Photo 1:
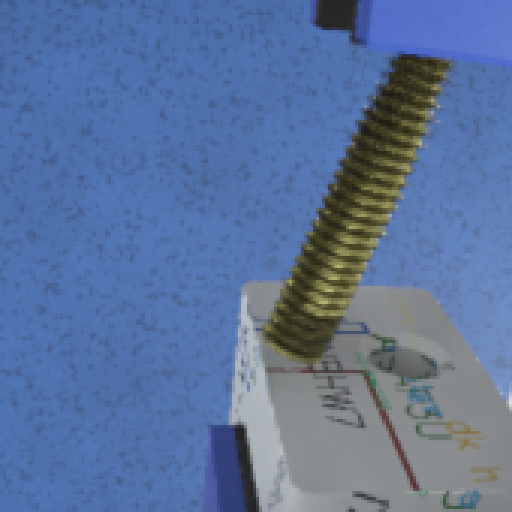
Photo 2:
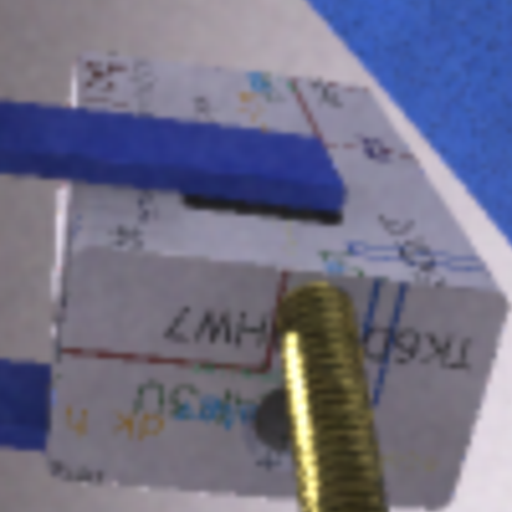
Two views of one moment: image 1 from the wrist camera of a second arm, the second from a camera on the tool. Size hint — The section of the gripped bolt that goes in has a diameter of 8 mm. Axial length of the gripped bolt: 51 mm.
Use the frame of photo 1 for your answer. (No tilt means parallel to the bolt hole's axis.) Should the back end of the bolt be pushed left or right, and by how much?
Left, 16°
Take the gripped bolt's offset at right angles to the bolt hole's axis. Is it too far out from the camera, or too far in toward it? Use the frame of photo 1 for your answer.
Too far in toward the camera, 5.3 mm.
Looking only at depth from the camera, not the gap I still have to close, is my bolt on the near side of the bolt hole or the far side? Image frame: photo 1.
It's on the near side.
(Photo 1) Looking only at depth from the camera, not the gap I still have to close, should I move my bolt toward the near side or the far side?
Toward the far side.
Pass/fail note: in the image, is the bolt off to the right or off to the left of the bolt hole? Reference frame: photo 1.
Off to the left
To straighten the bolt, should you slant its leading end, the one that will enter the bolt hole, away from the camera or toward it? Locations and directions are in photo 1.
away
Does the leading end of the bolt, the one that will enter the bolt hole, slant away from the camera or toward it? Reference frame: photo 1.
toward
